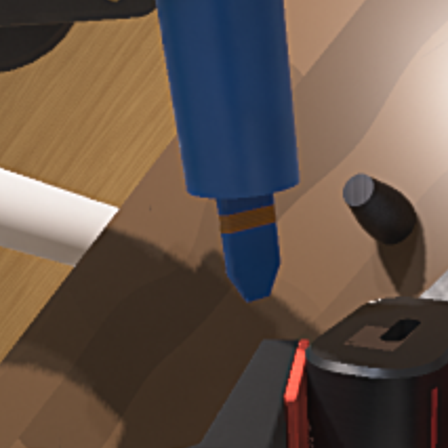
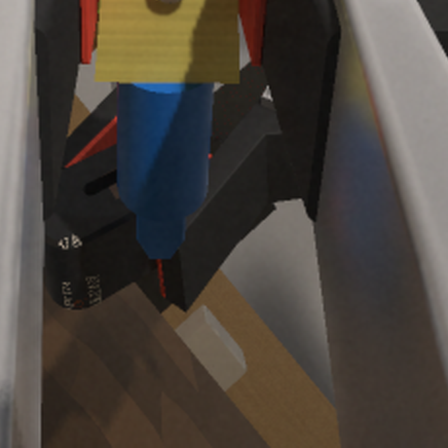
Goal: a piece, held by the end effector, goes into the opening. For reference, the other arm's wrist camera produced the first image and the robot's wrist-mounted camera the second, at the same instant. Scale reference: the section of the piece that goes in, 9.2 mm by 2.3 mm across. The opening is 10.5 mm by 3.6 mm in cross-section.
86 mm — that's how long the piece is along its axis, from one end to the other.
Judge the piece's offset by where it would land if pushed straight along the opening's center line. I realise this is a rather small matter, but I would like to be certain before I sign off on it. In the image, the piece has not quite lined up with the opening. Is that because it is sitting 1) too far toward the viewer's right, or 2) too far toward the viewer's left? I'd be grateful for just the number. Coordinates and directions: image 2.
1
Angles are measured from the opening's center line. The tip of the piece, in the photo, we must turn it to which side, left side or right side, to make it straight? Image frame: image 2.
right
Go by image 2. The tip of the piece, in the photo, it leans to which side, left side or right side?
left
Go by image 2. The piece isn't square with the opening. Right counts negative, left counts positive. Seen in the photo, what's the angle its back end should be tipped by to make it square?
5.2°
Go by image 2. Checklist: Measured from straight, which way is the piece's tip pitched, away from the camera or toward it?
The tip is pitched 2.0° toward the camera.
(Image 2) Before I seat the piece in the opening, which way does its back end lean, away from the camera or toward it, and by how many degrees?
Away from the camera, by 2.0 degrees.
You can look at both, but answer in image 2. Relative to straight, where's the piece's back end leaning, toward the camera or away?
It's leaning away from the camera.
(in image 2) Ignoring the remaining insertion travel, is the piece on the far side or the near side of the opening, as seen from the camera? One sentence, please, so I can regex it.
It is on the near side.
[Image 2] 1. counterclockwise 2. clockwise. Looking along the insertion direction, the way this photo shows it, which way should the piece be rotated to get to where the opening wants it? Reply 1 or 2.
1
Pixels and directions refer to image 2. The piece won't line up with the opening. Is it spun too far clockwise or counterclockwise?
It's spun 29.2° too far clockwise.
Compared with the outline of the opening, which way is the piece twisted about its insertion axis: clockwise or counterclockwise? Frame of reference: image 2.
It's twisted clockwise.
